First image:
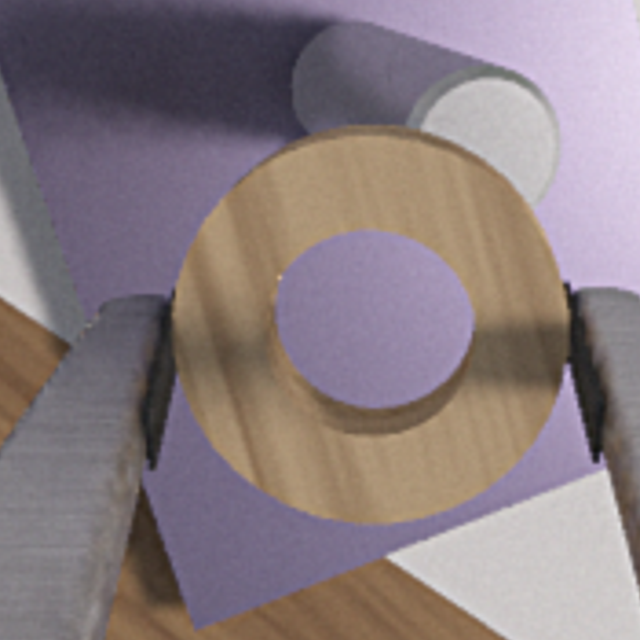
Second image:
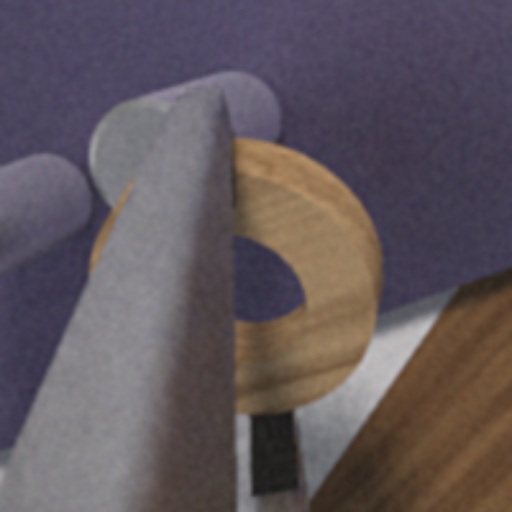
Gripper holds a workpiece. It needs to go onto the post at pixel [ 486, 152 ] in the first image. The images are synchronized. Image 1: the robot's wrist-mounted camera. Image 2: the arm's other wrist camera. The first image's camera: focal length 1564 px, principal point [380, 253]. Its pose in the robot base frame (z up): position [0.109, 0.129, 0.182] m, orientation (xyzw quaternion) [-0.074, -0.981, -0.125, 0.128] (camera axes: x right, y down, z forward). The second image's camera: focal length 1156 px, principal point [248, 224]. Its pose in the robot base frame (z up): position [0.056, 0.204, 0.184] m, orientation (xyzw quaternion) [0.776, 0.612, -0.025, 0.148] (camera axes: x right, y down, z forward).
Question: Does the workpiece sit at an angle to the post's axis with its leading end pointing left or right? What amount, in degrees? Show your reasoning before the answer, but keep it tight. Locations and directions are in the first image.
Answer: Leading end at [374, 311]
10 mm back along its center line: [367, 341]
If it were straight, that would be at [408, 344]
The difference has a component of 39.0 px left
At about 12.25 px/mm, that's 39.0 / 12.25 = 3.2 mm
Its rear end leans asin(3.2 / 10) = 19° that way, so its leading end points right
Final answer: 19 degrees right
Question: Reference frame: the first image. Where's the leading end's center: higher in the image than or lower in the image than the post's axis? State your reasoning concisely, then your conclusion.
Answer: Leading end at [374, 311], post at [486, 152]
Gap along the axis ≈ 6.1 mm
Pushed straight on, it lands at [356, 293]
Its miss has a component of 132.6 px down in the image
Scale that way ≈ 11.08 px/mm
Offset = 132.6 / 11.08 = 12.0 mm
Final answer: lower
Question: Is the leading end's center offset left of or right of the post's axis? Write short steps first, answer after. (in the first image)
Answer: Leading end at [374, 311], post at [486, 152]
Gap along the axis ≈ 6.1 mm
Pushed straight on, it lands at [356, 293]
Its miss has a component of 129.1 px left
Scale that way ≈ 10.8 px/mm
Offset = 129.1 / 10.8 = 12.0 mm
Final answer: left
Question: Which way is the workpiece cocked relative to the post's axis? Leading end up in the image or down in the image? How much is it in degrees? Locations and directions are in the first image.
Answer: 2 degrees down
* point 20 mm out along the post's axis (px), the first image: [573, 196]
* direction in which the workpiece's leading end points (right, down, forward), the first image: [0.05, -0.20, 0.98]
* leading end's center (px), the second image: [244, 261]
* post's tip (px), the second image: [146, 162]
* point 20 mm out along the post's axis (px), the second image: [87, 190]
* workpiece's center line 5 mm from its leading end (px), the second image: [235, 285]
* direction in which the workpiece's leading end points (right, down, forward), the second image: [0.20, -0.50, 0.84]
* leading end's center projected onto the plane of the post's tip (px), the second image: [255, 250]
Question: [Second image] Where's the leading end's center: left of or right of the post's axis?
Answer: right
